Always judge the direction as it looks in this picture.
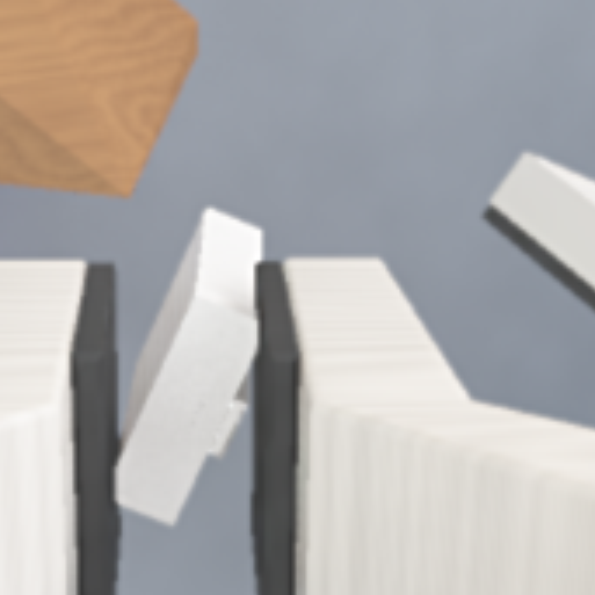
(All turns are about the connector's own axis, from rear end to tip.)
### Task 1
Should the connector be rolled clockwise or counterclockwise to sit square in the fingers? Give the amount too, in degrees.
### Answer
counterclockwise, 23.4°
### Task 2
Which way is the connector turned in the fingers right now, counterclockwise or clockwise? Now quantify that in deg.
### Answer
clockwise, 23.4°
